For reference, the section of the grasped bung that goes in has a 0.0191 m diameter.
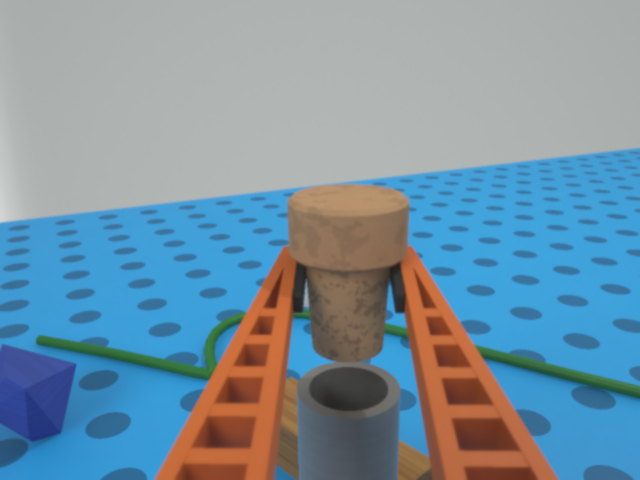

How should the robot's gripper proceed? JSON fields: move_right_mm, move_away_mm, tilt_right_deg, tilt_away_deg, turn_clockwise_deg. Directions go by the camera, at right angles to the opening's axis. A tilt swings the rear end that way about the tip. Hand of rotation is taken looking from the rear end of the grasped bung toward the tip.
{"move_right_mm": 0.2, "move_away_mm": 0.1, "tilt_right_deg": 0, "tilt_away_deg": 0, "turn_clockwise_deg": 0}
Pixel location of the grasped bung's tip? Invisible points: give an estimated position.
[347, 344]
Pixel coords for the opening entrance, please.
[348, 387]
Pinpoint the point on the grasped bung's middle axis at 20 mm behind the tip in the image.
[347, 265]
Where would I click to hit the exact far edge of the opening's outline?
[348, 366]
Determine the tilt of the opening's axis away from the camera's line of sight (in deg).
58
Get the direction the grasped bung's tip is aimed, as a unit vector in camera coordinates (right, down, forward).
[0.01, 0.95, 0.30]
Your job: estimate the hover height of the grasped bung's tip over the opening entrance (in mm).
11.8
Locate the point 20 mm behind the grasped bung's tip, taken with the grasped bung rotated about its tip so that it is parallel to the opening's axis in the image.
[347, 265]
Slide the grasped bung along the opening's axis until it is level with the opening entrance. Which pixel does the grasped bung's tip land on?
[347, 387]
